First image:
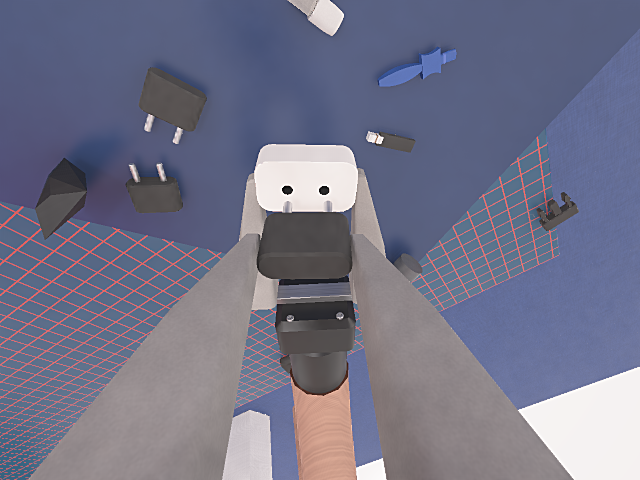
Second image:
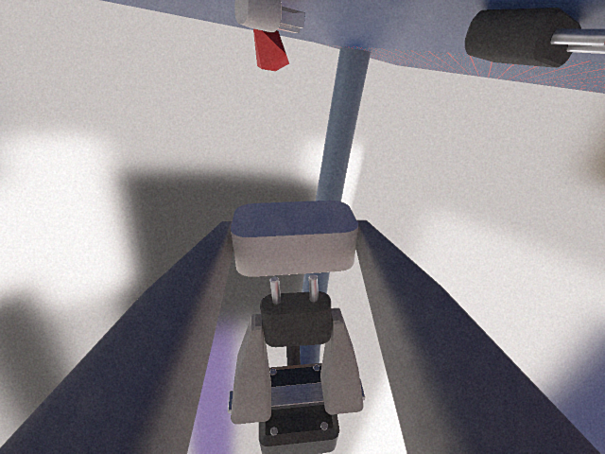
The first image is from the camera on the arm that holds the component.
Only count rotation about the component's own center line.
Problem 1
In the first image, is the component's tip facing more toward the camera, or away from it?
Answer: Away
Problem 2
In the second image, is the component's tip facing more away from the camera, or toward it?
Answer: Toward
